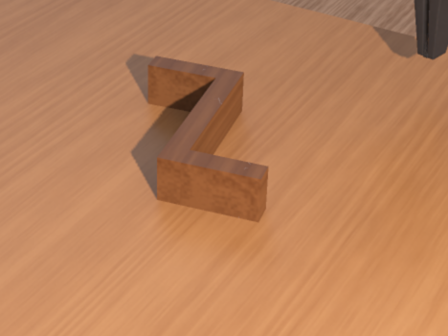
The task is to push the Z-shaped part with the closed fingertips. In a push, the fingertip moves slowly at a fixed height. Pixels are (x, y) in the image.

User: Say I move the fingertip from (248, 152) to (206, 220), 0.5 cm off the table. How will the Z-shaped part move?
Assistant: It slides, and turns clockwise by about 15° (seen from above).
